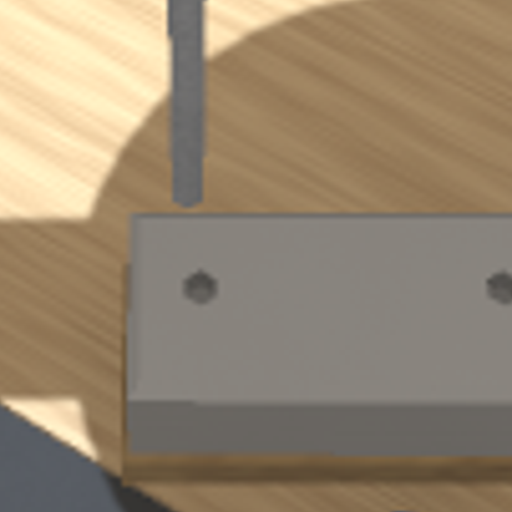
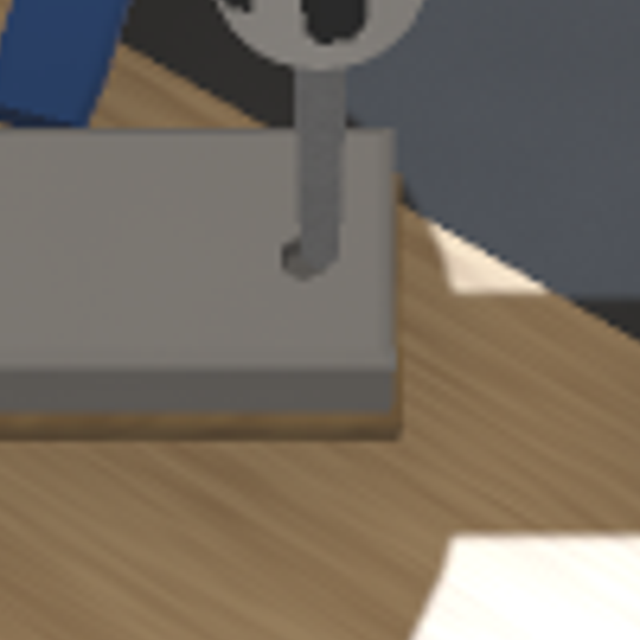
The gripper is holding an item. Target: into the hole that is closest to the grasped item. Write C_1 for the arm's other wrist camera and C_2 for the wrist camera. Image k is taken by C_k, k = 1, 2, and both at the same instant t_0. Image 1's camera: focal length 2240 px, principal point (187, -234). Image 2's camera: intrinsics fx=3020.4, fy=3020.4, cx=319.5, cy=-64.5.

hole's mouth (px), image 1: (200, 286)
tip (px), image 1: (187, 194)
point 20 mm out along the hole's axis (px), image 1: (201, 213)
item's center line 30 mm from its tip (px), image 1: (187, 66)
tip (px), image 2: (320, 250)
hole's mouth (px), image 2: (302, 257)
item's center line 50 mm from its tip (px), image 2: (320, 52)
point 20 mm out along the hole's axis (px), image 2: (301, 191)
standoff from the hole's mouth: 16.0 mm
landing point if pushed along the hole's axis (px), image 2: (320, 300)
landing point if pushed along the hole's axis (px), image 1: (187, 253)
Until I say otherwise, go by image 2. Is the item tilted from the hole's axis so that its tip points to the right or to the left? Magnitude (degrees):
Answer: 0 deg
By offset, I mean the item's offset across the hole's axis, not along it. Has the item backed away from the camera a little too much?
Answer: No
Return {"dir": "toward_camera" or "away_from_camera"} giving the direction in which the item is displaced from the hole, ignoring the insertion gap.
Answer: {"dir": "toward_camera"}
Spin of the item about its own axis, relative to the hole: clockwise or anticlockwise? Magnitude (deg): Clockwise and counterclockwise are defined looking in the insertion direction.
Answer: Can't tell exactly from this view: somewhere between 26 deg clockwise and 13 deg anticlockwise. A closer look or another angle would help.
